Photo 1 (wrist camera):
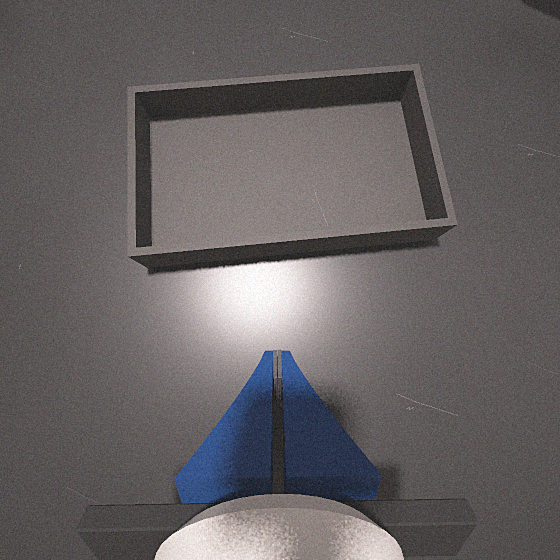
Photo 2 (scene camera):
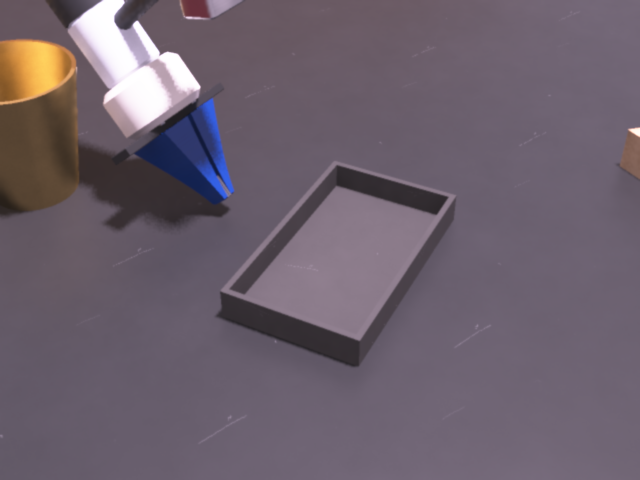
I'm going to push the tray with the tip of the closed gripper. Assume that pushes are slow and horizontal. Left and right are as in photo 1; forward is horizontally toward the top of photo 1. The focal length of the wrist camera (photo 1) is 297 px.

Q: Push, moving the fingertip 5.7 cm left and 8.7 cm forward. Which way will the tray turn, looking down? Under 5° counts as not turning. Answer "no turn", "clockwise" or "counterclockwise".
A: clockwise
